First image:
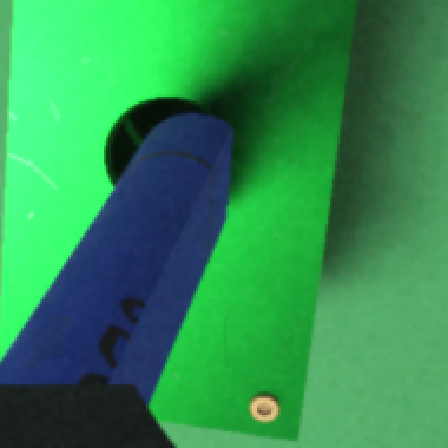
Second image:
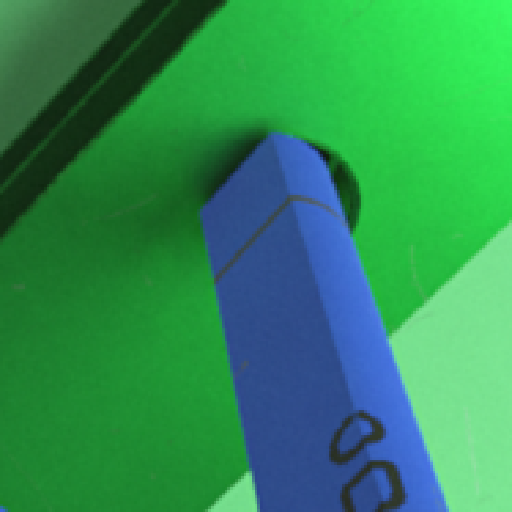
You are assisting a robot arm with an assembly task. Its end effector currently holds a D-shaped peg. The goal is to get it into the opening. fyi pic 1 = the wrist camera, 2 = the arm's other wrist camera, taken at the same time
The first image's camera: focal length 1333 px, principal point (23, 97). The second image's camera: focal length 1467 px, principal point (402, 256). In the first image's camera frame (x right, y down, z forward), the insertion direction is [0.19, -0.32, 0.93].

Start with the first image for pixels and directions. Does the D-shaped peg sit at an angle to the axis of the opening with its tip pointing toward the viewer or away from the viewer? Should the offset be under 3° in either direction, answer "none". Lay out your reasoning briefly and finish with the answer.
If it were straight, the D-shaped peg would be seen about 22° from end-on
It's seen about 23° from end-on
Its back end leans 23 - 22 = 1° away from the viewer, so its tip points toward the viewer
Final answer: none
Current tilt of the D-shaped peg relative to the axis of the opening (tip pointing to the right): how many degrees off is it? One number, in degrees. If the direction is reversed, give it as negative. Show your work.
Tip at (196, 169)
50 mm back along its center line: (110, 335)
If it were straight, that would be at (163, 349)
The difference has a component of 54.3 px to the left
At about 9.66 px/mm, that's 54.3 / 9.66 = 5.6 mm
Its back end leans asin(5.6 / 50) = 6° that way, so its tip points to the right
Final answer: 6
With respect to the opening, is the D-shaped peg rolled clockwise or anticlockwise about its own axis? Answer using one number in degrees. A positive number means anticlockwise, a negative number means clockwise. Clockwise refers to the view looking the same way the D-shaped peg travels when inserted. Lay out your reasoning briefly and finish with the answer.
Across its tip, its midline runs from (151, 164) to (242, 174)
Matched to the opening, that would run from (151, 162) to (242, 176)
So it's rolled about 3° anticlockwise
Final answer: 3
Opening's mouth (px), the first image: (169, 158)
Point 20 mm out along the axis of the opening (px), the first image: (155, 216)
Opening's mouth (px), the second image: (286, 205)
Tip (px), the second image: (264, 193)
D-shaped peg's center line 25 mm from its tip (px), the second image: (295, 305)
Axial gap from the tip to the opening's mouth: 2.5 mm
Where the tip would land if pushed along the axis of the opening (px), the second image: (263, 185)
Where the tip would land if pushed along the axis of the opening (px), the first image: (197, 162)
